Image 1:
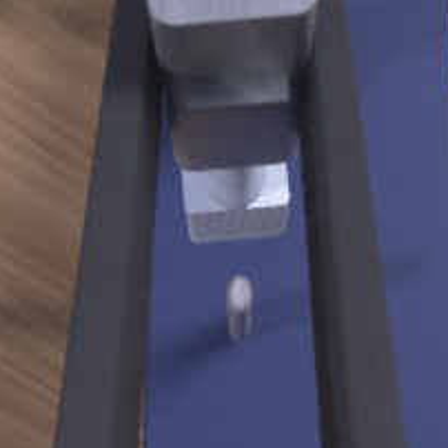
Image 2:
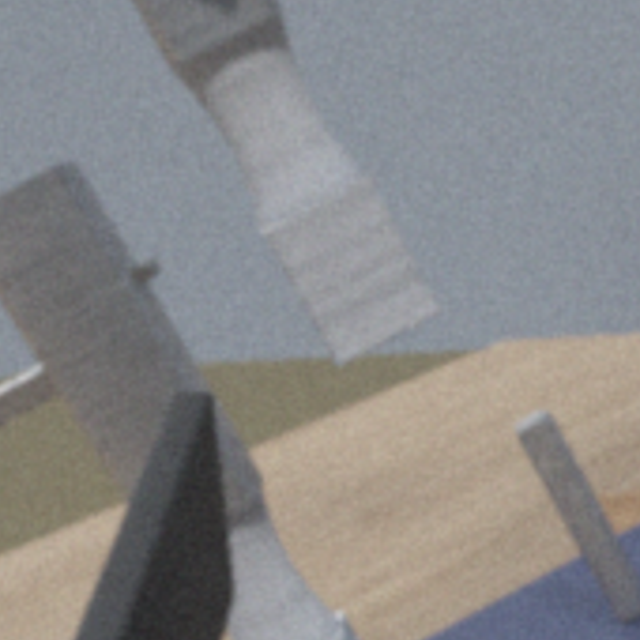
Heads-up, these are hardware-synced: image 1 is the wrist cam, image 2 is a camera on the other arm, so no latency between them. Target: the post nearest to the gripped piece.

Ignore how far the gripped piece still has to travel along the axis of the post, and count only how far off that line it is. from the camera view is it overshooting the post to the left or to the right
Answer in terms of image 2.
to the left
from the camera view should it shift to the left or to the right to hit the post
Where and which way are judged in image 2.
to the right
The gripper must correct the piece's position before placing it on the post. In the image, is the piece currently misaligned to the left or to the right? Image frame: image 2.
To the left
